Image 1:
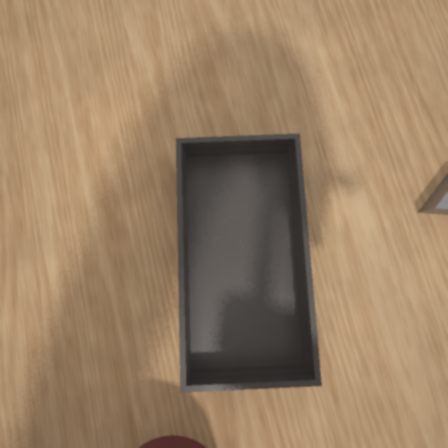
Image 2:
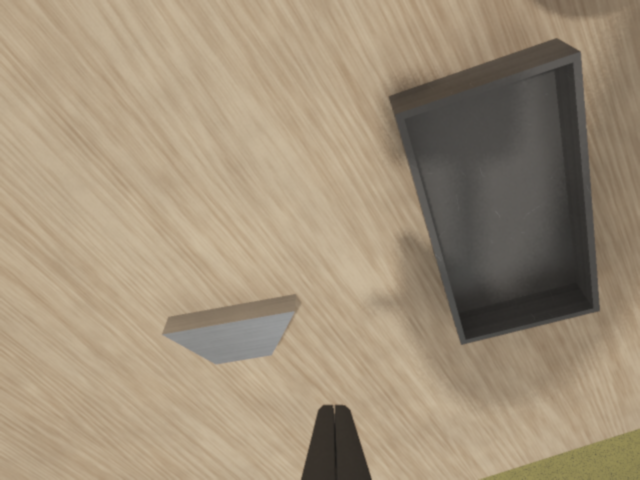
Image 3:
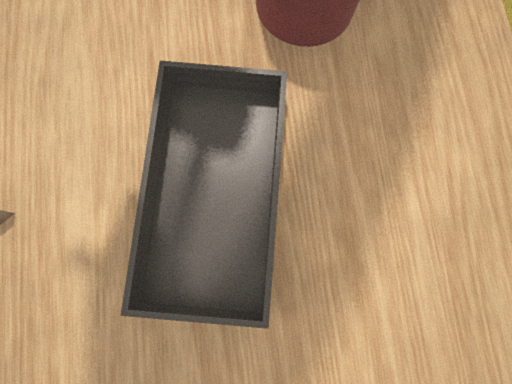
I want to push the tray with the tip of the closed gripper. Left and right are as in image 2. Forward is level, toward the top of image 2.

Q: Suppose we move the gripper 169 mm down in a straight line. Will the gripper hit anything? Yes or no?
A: No
